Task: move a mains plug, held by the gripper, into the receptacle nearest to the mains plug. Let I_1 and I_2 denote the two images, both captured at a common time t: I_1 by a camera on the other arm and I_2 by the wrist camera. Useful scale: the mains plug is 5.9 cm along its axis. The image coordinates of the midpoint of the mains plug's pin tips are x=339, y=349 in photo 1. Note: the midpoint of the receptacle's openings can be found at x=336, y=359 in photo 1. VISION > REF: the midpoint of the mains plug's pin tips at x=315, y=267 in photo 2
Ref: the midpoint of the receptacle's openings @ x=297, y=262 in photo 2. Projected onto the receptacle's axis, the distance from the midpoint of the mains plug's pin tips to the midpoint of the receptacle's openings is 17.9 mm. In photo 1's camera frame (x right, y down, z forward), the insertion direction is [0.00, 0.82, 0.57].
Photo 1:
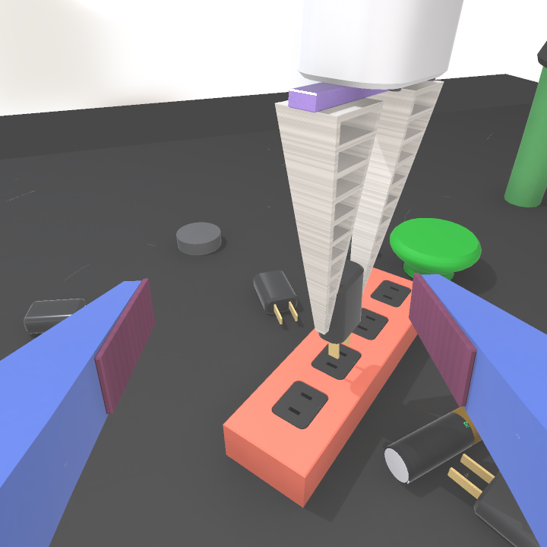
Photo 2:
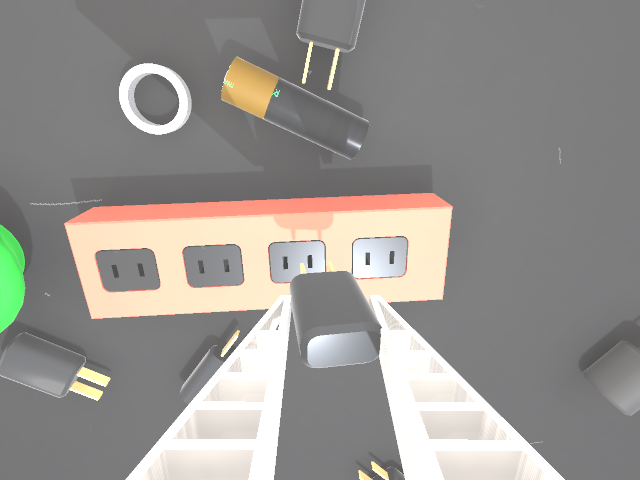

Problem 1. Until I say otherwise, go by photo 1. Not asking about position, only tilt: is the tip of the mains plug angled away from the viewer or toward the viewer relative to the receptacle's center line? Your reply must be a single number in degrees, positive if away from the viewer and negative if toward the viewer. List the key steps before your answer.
Tip at x=339, y=349
50 mm back along its center line: x=340, y=286
If it were straight, that would be at x=347, y=281
The difference has a component of 4.8 px toward the viewer
At about 1.1 px/mm, that's 4.8 / 1.1 = 4.4 mm
Its back end leans asin(4.4 / 50) = 5° that way, so its tip points away from the viewer
Answer: +5
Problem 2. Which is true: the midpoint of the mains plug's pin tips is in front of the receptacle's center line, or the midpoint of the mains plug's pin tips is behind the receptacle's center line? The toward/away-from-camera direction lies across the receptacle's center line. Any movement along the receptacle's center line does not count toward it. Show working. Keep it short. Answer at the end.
Photo 1: tip at x=339, y=349, receptacle at x=336, y=359
Photo 2: tip at x=315, y=267, receptacle at x=297, y=262
Let g be the gap along the axis, d the offset away from photo 1's camera, and s the offset to the right in photo 1
s ≈ 1.0 mm
In photo 1 it looks 5.8 mm out along the axis: 0.7 g + 0.71 d = 5.8
In photo 2 it looks 8.1 mm across the axis (right is positive): -0.9 d - 0.44 s = 8.1
Solving: g = 17.9 mm, d = -9.5 mm
Answer: In front
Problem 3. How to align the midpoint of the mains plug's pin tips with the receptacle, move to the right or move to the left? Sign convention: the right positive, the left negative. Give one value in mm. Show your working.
Tip at x=339, y=349, receptacle at x=336, y=359
Gap along the axis ≈ 17.9 mm
Pushed straight in, it lands at x=337, y=370
Its miss has a component of 1.6 px to the right
Scale that way ≈ 1.61 px/mm
Offset = 1.6 / 1.61 = 1.0 mm
Answer: -1.0
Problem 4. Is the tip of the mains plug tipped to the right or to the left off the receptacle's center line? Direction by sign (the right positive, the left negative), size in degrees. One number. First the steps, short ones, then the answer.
Tip at x=339, y=349
50 mm back along its center line: x=340, y=286
If it were straight, that would be at x=347, y=281
The difference has a component of 5.9 px to the left
At about 1.91 px/mm, that's 5.9 / 1.91 = 3.1 mm
Its back end leans asin(3.1 / 50) = 4° that way, so its tip points to the right
Answer: +4
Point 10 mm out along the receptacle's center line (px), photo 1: x=337, y=347
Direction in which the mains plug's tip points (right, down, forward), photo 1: [0.08, 0.77, 0.63]
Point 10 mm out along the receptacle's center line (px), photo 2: x=297, y=270
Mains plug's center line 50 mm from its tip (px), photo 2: x=338, y=332
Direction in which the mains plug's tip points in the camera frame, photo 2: [-0.17, -0.36, 0.92]
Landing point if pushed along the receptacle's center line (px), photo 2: x=313, y=252
